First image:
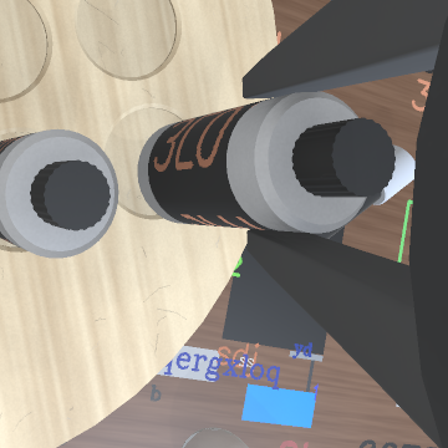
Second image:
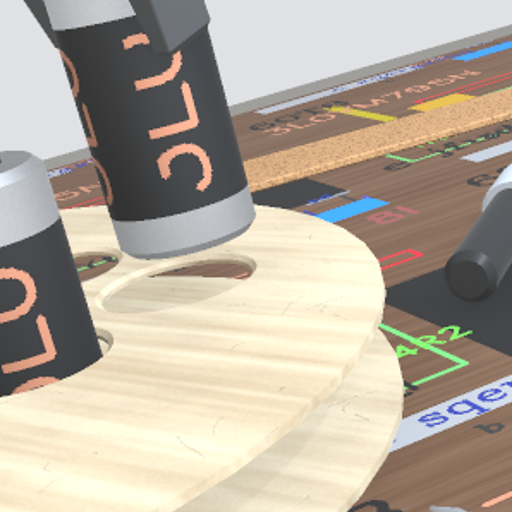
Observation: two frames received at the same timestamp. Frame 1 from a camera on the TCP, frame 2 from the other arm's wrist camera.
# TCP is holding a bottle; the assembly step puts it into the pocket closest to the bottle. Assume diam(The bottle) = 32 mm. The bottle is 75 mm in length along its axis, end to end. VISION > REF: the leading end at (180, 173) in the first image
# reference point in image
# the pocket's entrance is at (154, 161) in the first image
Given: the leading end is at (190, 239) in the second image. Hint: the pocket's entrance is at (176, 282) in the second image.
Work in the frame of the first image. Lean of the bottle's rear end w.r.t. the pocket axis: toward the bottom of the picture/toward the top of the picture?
up

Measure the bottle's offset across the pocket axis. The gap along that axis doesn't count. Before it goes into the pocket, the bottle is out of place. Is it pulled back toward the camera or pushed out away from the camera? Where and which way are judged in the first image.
Pushed out

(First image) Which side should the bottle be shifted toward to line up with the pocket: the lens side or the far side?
the lens side
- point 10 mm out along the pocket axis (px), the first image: (169, 160)
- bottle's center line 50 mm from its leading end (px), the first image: (282, 164)
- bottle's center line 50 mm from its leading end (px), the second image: (127, 15)
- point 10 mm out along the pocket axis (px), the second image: (165, 241)
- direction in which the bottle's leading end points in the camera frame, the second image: [0.21, 0.88, 0.43]
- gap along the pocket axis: 9.4 mm
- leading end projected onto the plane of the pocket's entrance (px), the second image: (200, 277)
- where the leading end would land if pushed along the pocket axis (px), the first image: (166, 173)

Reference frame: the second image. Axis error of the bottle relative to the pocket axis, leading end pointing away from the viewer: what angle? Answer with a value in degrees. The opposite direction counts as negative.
-2

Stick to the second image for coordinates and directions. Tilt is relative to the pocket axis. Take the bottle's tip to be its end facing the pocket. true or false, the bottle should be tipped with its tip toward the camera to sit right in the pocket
false
